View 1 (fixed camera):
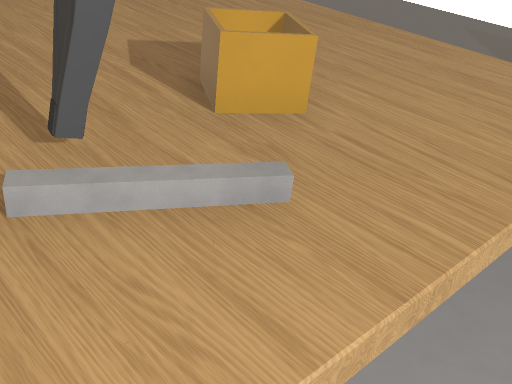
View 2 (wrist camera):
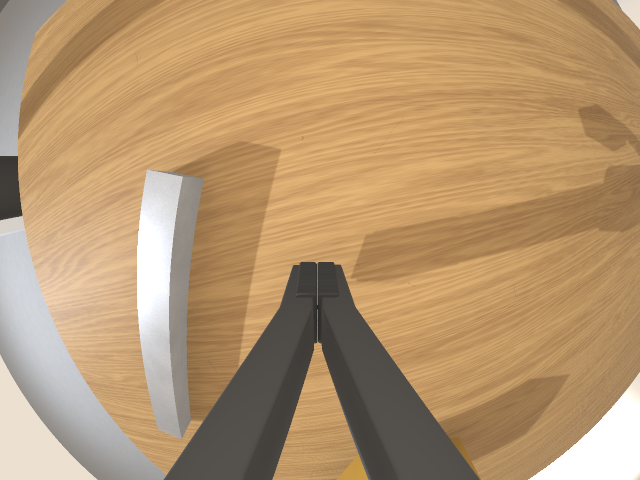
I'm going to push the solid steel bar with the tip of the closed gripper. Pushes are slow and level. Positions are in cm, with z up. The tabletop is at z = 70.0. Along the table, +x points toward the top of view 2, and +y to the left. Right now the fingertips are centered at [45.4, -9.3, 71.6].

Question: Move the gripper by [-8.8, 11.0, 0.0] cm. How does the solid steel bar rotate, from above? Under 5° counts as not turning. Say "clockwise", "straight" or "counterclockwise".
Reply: clockwise
